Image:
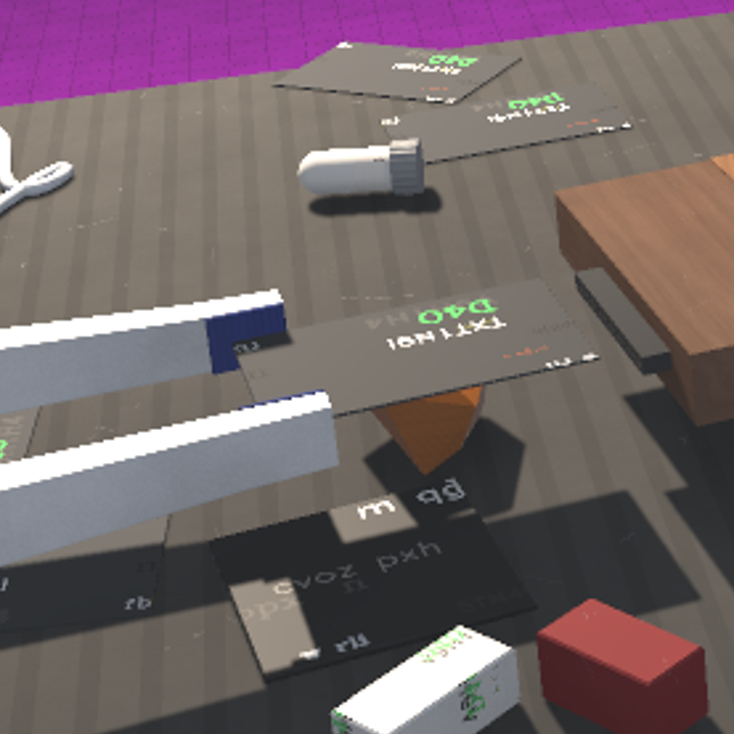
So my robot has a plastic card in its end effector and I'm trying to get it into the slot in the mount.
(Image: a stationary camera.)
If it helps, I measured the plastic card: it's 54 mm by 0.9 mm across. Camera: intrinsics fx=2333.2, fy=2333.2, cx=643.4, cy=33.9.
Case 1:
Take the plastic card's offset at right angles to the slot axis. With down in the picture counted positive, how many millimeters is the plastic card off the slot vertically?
-3 mm

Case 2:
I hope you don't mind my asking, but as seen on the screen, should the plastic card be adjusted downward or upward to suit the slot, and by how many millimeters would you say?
Downward, 3 mm
